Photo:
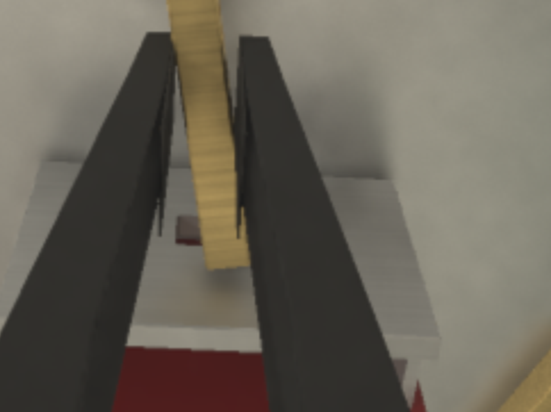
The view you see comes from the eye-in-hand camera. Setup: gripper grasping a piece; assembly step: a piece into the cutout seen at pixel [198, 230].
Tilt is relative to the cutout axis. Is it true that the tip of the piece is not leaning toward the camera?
No
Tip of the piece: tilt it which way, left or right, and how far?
11° to the left
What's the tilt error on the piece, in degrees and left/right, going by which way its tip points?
11° right
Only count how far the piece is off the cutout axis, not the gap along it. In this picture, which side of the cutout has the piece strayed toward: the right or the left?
It has strayed toward the right.
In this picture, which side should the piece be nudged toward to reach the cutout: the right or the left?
It should be nudged toward the left.
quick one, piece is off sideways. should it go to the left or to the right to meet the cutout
to the left
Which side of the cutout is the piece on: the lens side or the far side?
the lens side
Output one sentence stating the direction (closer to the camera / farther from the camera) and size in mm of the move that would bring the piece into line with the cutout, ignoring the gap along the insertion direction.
Move it 10.8 mm farther from the camera.
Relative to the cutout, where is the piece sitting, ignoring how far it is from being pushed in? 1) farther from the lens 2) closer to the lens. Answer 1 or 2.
2
